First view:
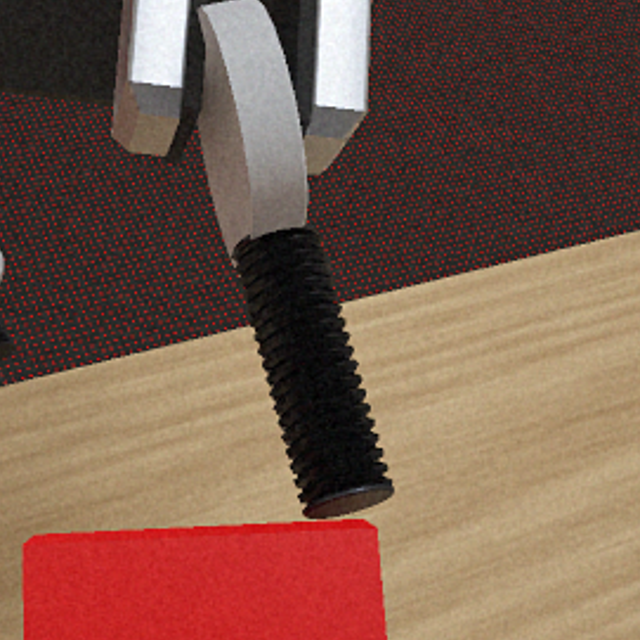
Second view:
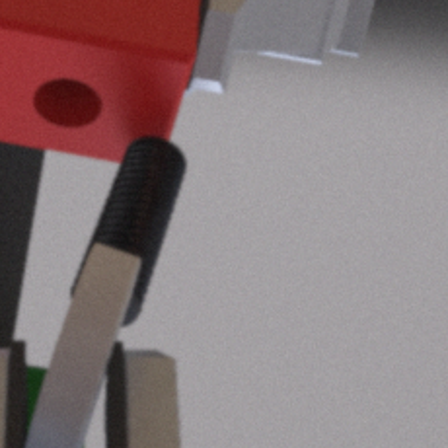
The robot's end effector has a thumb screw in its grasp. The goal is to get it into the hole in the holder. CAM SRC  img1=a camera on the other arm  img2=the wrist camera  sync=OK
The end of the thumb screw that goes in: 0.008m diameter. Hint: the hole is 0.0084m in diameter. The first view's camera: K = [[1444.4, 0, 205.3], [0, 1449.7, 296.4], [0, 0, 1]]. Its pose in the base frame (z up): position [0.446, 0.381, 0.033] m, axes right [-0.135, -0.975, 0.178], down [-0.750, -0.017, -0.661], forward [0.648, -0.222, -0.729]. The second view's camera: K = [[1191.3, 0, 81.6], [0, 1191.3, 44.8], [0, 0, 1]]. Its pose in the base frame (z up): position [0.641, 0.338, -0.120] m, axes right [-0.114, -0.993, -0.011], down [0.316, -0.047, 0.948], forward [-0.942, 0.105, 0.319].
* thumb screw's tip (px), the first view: [349, 505]
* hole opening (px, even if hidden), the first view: [202, 542]
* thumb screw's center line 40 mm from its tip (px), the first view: [228, 79]
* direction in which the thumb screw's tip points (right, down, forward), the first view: [0.24, 0.91, -0.34]
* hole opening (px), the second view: [67, 103]
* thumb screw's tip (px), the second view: [156, 158]
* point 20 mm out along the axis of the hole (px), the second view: [45, 235]
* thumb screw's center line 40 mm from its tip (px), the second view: [58, 431]
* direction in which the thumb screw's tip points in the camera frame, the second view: [0.28, -0.58, 0.76]
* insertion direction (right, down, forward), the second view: [0.11, -0.67, 0.73]
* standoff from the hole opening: 1.7 mm
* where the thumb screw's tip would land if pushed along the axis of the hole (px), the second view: [157, 148]
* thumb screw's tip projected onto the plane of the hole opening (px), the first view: [351, 526]
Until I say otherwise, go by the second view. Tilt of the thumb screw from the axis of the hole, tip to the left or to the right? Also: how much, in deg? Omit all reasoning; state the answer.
right, 10°
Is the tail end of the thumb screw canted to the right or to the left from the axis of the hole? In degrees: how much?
left, 10°
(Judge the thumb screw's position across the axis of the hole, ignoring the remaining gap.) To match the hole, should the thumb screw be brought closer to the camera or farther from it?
Closer
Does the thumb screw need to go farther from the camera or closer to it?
Closer to the camera, by 5.8 mm.
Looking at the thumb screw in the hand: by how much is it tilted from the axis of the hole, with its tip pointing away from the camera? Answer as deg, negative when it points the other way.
4
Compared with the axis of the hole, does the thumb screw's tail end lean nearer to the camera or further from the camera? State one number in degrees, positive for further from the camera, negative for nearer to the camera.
-4
